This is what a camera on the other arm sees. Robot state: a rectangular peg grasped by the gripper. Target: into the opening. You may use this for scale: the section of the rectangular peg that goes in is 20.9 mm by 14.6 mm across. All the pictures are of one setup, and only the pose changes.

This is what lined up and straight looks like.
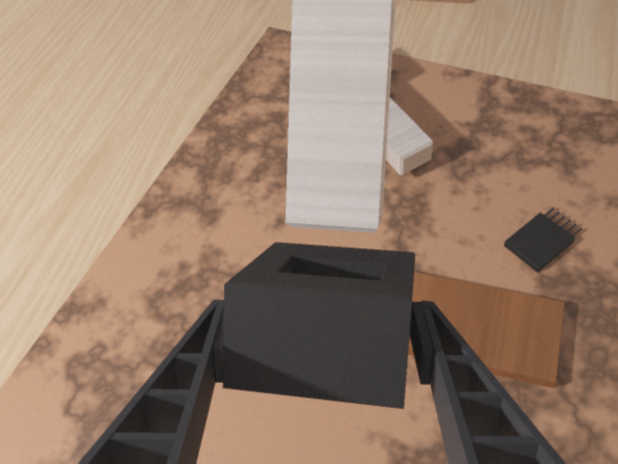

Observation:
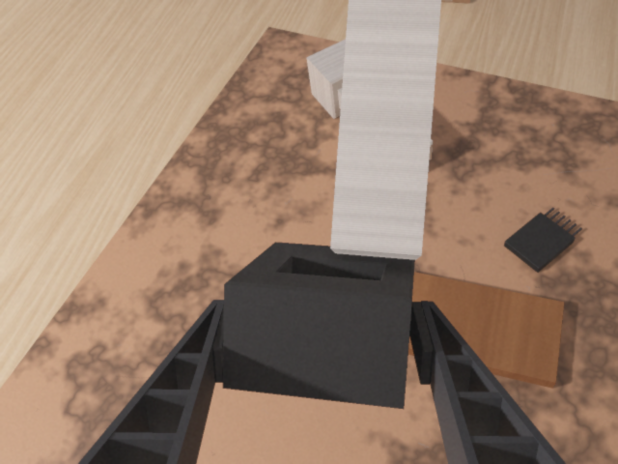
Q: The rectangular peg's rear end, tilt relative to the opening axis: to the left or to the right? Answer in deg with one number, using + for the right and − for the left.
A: 1

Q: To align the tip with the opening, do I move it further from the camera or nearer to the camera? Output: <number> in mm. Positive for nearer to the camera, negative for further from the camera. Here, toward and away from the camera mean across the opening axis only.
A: 3.3

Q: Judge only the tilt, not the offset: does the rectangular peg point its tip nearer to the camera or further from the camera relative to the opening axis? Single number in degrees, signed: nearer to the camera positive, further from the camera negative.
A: 9

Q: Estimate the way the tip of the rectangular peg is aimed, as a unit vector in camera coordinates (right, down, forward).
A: [-0.07, 1.00, 0.03]

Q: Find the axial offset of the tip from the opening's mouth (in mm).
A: 2.7
